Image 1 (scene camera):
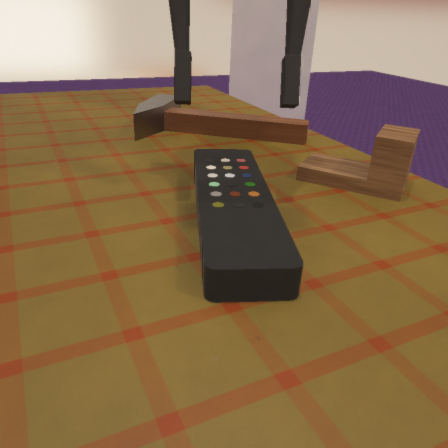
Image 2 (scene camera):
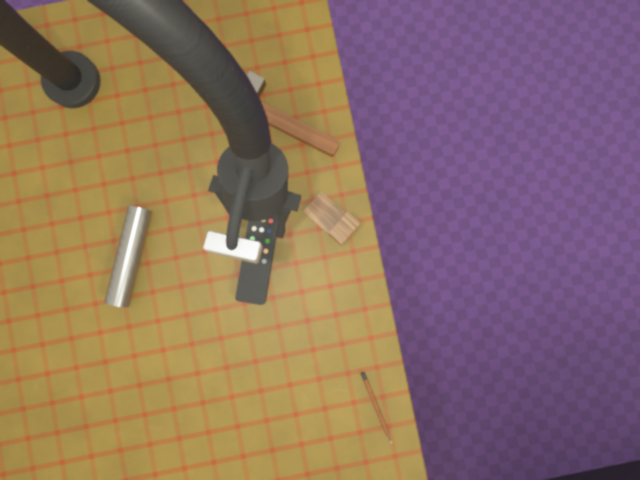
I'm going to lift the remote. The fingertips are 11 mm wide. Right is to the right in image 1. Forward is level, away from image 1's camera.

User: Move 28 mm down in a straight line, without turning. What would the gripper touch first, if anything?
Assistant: Nothing
